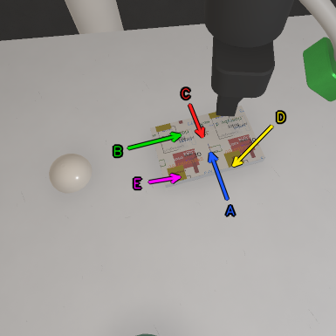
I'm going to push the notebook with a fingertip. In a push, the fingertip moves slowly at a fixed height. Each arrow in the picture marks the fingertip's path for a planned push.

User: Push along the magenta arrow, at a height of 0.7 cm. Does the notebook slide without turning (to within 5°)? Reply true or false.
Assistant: false
